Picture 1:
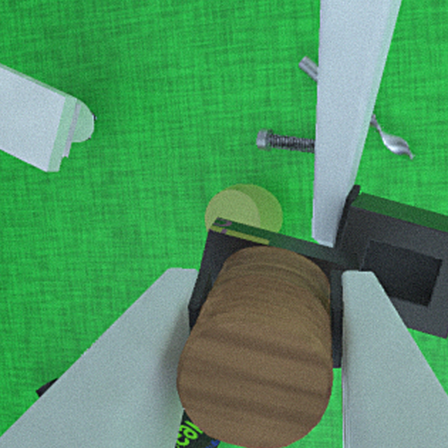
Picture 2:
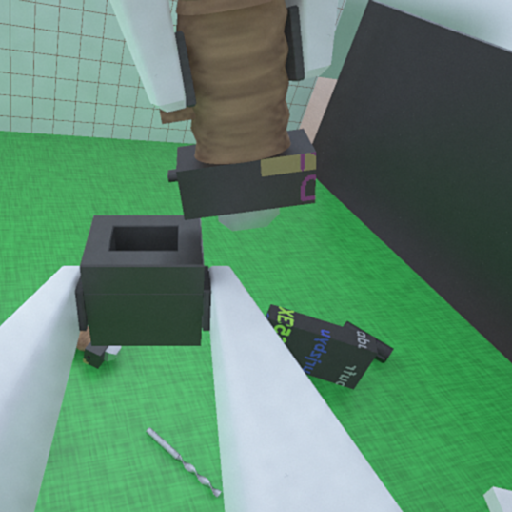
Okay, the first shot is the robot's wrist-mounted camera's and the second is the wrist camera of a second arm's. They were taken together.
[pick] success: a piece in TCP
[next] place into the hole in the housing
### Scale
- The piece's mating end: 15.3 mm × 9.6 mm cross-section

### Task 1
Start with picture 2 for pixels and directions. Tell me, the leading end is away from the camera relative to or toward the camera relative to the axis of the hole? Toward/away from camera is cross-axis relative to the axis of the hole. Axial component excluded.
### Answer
away

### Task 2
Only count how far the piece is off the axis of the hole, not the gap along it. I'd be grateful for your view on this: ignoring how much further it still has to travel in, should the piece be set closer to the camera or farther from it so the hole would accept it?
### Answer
closer

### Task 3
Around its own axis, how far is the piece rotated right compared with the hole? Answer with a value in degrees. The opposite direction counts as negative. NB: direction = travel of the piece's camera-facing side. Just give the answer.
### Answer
-1

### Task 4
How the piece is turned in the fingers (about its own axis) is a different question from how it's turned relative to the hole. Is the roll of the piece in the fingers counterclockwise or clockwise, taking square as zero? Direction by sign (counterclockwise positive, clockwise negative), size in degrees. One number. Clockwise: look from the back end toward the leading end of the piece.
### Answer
-14

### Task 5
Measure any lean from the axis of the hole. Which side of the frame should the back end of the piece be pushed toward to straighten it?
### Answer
Right
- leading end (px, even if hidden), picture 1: (281, 258)
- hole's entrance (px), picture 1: (399, 273)
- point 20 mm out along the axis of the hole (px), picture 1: (394, 295)
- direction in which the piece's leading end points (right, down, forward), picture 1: [-0.01, -0.28, 0.96]
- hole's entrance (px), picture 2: (144, 237)
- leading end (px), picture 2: (248, 223)
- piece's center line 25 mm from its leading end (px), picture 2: (240, 132)
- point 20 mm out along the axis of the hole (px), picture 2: (141, 166)
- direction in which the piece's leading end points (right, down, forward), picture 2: [0.16, 0.79, 0.59]
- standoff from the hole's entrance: 2.2 mm
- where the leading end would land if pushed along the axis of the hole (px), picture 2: (247, 230)
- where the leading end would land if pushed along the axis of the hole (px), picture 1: (283, 256)

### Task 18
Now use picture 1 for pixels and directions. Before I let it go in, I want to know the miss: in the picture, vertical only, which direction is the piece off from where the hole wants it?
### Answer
Up

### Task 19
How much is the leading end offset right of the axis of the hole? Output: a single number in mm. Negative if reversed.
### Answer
-27.5

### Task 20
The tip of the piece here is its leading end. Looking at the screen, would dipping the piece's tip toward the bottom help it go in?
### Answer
Yes

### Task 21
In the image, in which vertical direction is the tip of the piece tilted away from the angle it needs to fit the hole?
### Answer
Up
